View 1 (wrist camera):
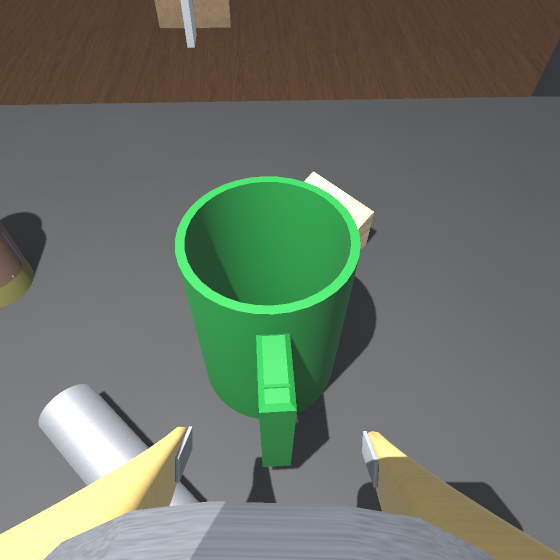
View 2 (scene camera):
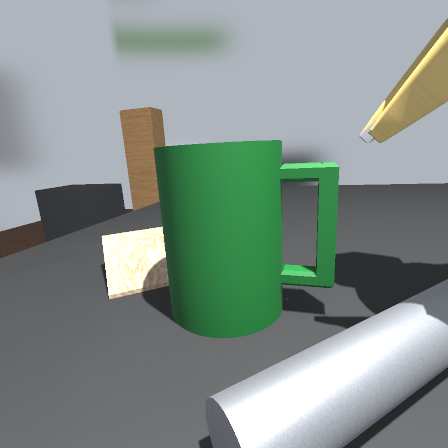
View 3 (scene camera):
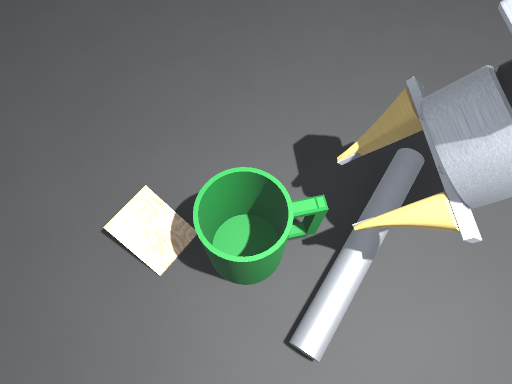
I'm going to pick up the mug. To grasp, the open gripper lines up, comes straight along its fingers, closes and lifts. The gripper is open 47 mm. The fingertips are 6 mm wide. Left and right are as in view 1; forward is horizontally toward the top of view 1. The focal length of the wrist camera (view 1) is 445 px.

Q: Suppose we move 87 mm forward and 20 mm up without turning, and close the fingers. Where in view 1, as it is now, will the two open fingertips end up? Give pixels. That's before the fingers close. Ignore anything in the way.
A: (213, 175) and (344, 178)

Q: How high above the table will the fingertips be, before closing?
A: 115 mm

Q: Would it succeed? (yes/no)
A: no

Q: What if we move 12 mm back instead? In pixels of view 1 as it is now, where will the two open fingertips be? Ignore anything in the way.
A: (187, 482) and (367, 486)

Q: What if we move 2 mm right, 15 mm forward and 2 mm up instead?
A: (203, 383) and (363, 387)

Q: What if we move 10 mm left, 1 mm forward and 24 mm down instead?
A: (173, 458) and (319, 462)

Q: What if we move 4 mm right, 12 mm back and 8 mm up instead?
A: (197, 477) and (388, 482)
